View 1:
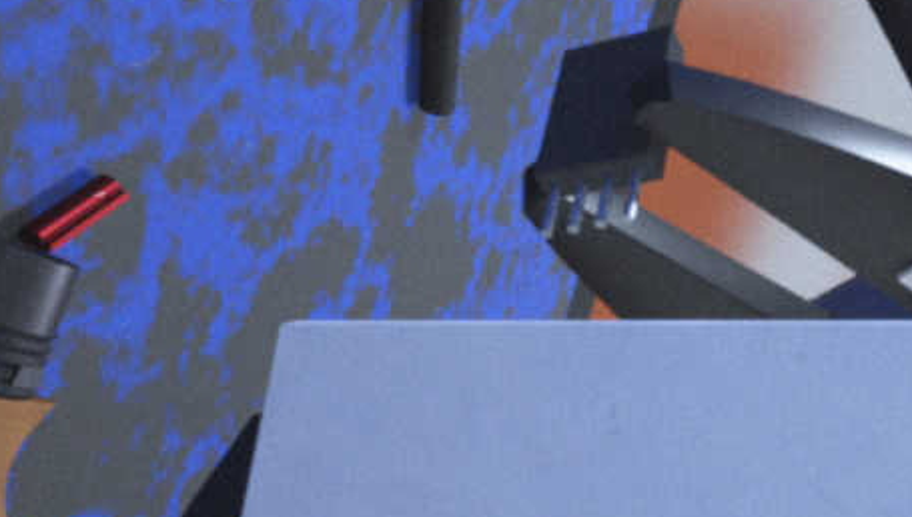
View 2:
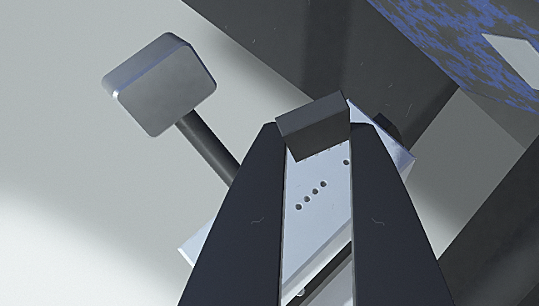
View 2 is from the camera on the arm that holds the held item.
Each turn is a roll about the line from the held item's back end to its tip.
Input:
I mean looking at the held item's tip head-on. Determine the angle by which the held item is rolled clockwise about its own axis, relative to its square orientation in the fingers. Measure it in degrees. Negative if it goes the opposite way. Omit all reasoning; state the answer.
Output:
24
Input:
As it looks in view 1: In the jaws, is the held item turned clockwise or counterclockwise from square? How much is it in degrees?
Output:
Clockwise, 24°
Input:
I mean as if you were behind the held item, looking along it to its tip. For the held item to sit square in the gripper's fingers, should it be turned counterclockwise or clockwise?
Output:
Clockwise
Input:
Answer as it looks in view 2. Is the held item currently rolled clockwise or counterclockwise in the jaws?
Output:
Counterclockwise
